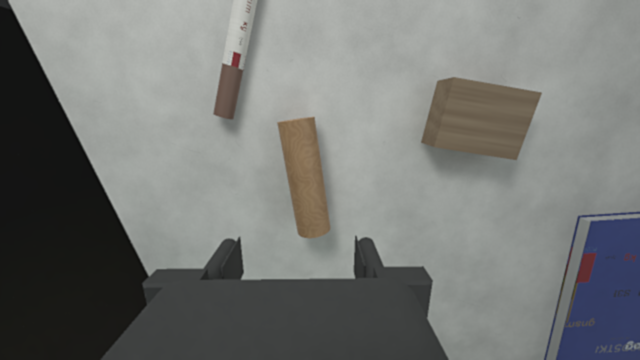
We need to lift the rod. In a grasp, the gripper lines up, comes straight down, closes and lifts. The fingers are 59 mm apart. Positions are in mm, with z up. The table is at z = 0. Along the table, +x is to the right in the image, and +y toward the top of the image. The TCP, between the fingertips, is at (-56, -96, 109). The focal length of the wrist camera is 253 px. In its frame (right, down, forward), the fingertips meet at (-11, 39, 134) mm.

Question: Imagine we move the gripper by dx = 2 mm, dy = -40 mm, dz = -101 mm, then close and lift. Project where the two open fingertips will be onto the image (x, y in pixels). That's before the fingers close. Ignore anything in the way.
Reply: (278, 232) and (339, 231)

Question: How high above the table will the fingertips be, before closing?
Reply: 7 mm

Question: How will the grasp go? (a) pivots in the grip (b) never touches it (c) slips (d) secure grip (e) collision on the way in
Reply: d
